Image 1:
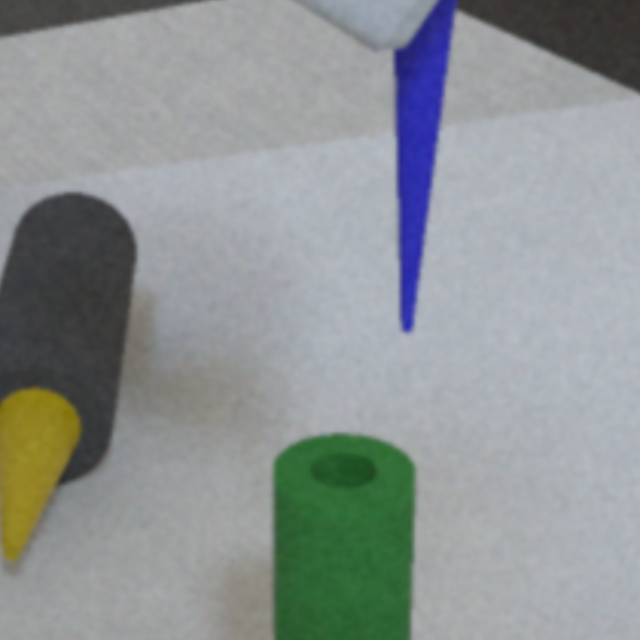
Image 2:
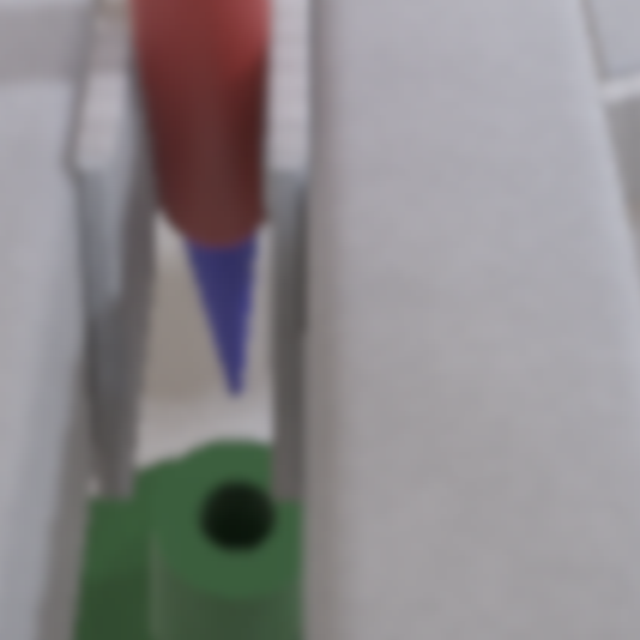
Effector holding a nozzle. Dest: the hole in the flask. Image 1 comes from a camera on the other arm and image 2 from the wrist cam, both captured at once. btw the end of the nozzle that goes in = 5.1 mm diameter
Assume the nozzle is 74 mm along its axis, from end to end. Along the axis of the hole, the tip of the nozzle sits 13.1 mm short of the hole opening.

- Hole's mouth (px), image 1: (343, 470)
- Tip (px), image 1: (406, 330)
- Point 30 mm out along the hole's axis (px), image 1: (347, 137)
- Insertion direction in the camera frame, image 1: [0.04, 0.90, 0.44]
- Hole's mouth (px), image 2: (237, 516)
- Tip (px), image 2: (235, 390)
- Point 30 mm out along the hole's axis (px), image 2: (253, 372)
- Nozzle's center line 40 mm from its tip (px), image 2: (209, 110)
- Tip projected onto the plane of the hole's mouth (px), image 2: (229, 451)
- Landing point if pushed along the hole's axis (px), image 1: (402, 469)
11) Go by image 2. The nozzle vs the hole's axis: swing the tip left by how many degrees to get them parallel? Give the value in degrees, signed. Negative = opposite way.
4
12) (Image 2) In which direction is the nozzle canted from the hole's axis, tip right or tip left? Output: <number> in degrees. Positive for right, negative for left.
4
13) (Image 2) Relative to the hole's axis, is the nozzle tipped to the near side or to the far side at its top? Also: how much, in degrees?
Far side, 1 degree
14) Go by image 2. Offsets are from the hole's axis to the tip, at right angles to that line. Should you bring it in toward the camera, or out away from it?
In toward the camera
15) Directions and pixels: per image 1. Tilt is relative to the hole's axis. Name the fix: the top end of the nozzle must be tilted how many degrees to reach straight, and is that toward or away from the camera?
4 degrees toward the camera
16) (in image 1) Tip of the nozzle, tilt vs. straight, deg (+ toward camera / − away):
4°
